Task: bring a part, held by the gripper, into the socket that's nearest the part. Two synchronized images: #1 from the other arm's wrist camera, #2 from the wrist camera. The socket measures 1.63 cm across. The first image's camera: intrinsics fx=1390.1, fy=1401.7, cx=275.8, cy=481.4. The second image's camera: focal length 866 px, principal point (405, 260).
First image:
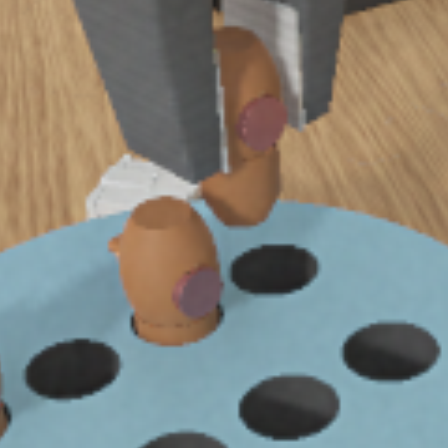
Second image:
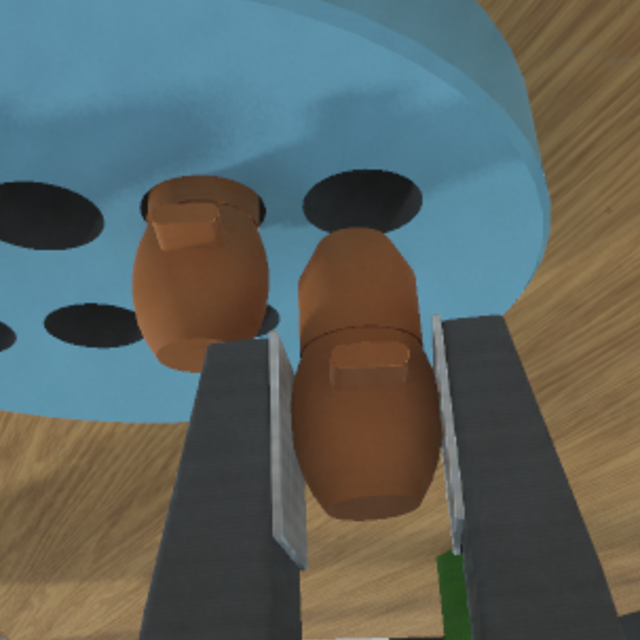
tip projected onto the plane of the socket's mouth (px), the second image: (349, 182)
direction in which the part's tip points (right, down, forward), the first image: [0.07, 0.73, 0.68]
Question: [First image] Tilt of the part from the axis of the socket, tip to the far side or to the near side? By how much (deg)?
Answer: 0 degrees
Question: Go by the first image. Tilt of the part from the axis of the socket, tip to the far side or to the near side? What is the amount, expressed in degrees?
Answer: 0 degrees
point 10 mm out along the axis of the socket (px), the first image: (269, 221)
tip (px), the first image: (243, 213)
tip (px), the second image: (354, 247)
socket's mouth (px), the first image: (274, 269)
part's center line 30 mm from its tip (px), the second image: (371, 487)
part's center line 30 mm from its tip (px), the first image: (227, 53)
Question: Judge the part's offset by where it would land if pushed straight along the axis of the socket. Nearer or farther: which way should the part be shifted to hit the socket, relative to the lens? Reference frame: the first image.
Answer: Nearer
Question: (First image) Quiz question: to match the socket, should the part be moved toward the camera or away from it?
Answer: Toward it
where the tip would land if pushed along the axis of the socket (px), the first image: (248, 261)
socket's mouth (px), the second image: (363, 205)
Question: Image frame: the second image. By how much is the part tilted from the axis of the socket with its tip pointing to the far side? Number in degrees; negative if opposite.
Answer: 0
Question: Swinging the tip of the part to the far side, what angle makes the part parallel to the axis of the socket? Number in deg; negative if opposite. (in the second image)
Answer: 0
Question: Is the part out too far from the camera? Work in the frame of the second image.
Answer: No
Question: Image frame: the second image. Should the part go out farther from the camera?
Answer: Yes
